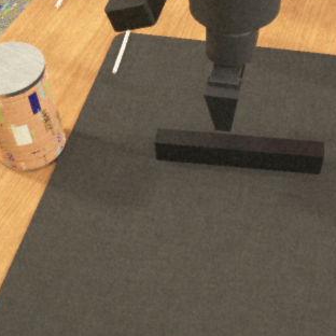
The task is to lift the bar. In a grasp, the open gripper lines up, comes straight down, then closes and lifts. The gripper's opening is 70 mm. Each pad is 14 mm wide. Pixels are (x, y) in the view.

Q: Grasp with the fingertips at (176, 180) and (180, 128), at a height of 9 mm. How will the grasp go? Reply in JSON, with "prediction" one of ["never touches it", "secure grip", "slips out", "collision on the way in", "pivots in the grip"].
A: {"prediction": "secure grip"}
